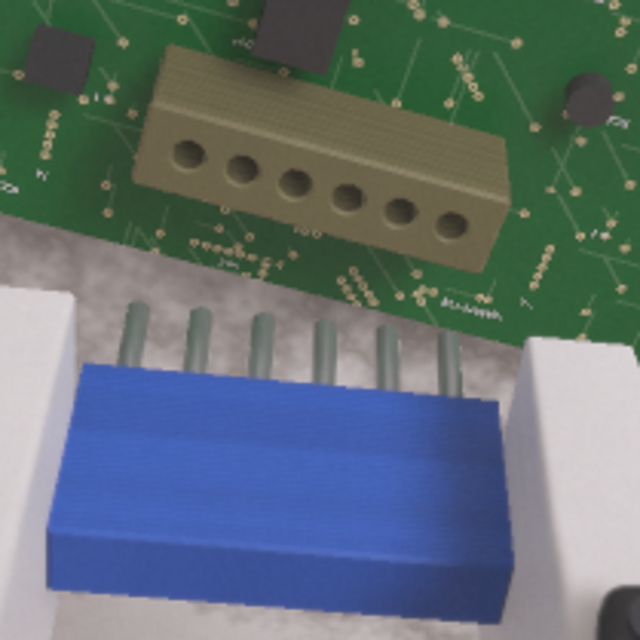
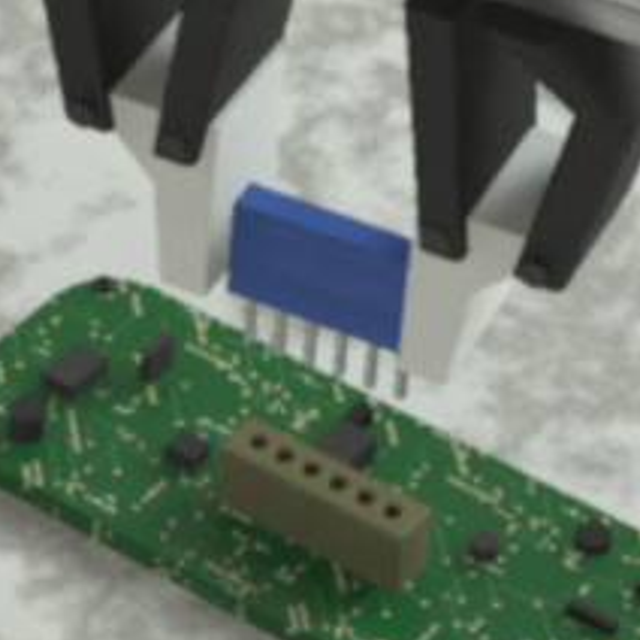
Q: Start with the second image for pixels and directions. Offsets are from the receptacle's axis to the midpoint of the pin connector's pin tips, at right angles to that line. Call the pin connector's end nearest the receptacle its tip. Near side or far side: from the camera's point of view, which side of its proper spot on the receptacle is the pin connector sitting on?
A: Far side
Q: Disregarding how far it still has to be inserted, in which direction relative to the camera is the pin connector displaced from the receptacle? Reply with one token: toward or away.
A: away
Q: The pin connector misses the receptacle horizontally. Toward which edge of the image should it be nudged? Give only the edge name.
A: right
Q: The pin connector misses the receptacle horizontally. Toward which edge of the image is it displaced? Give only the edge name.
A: left
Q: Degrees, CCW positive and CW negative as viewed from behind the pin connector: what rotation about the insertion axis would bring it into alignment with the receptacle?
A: -10°
